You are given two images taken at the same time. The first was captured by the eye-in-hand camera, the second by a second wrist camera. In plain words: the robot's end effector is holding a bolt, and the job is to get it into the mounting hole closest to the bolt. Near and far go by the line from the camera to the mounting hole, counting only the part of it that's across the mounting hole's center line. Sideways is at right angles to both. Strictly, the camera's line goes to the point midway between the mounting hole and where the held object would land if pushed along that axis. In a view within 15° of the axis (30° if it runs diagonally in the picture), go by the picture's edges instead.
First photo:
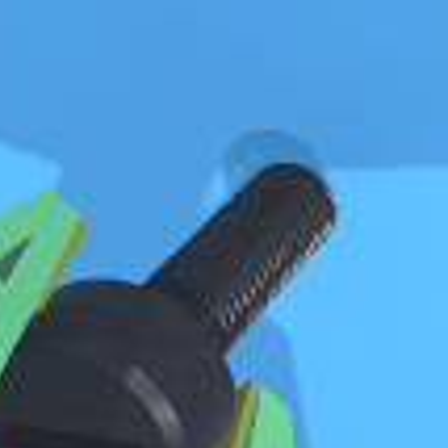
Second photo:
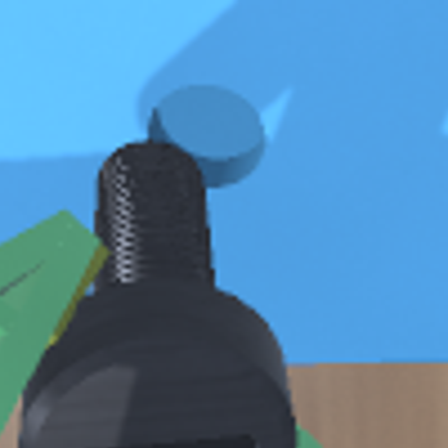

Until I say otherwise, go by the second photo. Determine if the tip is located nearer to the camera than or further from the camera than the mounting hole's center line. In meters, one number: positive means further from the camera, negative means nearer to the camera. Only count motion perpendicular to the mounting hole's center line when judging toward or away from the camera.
+0.0025

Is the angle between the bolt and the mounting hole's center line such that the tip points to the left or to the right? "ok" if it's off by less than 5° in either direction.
Left

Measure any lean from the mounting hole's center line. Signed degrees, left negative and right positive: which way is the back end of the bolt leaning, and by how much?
+8.1°

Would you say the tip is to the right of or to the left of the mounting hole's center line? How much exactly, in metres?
Left, 0.0038 m

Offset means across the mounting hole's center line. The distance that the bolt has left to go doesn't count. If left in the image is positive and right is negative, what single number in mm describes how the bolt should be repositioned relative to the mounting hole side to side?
-3.8 mm

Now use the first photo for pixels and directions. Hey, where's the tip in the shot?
(294, 203)

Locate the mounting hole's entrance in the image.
(273, 176)

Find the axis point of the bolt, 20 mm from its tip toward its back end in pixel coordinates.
(214, 287)

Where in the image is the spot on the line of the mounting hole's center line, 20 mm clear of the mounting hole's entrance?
(224, 256)

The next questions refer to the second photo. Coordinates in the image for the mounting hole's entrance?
(207, 137)

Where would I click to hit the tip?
(150, 184)

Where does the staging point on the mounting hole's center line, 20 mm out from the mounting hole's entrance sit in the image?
(183, 222)

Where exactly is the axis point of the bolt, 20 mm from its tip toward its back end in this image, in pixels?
(154, 281)

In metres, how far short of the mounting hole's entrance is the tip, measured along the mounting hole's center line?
0.0091 m

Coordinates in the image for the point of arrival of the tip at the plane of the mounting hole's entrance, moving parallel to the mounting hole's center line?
(162, 147)

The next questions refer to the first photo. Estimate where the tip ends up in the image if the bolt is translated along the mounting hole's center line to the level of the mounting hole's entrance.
(313, 169)

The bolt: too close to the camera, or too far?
Too close
